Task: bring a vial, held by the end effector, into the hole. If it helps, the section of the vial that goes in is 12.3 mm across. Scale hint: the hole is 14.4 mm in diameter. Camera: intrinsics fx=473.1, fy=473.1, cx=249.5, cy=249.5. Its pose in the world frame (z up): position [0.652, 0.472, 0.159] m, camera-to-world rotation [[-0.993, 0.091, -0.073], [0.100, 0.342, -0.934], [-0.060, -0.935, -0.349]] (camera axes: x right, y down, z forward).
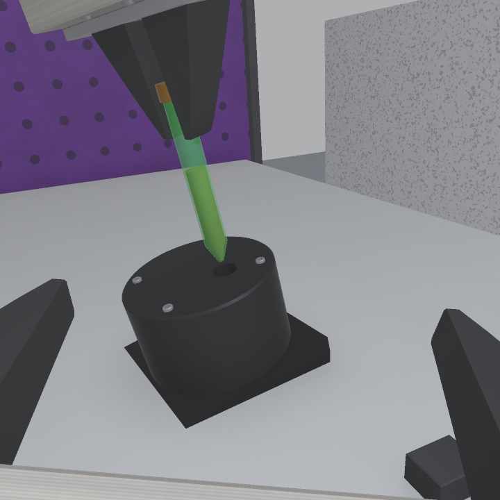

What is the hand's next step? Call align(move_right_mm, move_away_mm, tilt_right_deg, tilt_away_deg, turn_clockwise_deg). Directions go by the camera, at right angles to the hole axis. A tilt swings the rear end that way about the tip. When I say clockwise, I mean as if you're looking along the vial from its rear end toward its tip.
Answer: align(0.3, 0.4, 0, 0, 0)

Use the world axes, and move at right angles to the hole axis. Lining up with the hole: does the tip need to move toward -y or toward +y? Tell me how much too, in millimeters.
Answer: 0 mm

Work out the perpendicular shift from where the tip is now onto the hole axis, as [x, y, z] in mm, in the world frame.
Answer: [-0.3, -0.4, 0.1]

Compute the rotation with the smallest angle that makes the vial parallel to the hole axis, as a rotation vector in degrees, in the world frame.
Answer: [0, 0, 0]
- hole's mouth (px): (224, 269)
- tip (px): (221, 260)
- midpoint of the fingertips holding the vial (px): (187, 136)
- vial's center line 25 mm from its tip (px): (209, 218)
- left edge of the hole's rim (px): (211, 273)
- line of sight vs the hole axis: 63°
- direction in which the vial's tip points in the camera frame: [0.22, 0.87, 0.43]

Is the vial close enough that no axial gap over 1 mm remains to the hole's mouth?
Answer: no
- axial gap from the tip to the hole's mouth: 6 mm
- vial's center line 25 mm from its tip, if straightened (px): (209, 218)
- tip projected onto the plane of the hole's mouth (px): (223, 270)
